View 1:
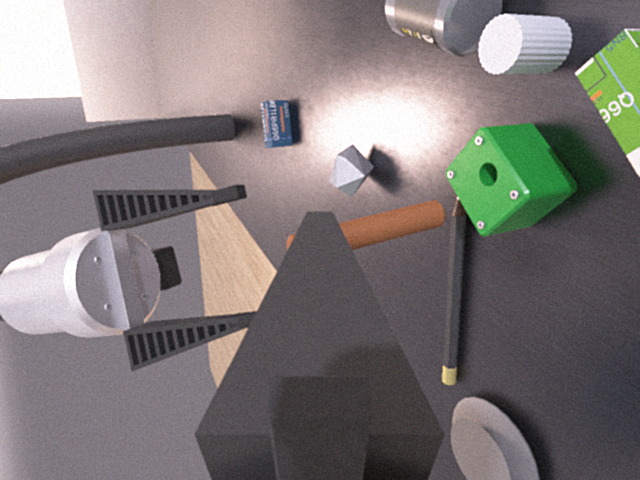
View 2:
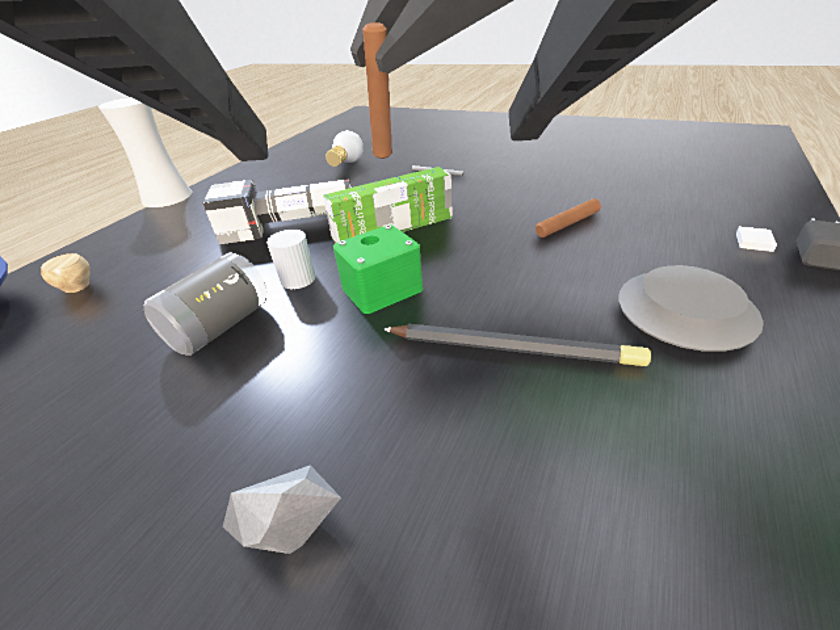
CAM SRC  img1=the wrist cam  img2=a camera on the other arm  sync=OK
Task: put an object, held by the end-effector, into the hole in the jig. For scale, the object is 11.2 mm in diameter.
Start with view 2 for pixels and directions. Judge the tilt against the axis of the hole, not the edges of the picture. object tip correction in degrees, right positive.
3.0
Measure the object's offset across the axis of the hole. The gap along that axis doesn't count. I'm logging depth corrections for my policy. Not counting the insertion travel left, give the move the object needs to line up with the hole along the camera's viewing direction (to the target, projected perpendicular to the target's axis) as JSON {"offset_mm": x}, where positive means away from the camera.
{"offset_mm": -14.3}
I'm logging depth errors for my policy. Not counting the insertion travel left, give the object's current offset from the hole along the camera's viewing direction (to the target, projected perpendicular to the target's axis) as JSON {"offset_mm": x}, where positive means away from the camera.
{"offset_mm": 14.3}
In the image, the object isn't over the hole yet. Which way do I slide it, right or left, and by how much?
Left, 14.4 mm
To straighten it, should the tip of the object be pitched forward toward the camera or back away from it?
The tip should be pitched forward toward the camera.
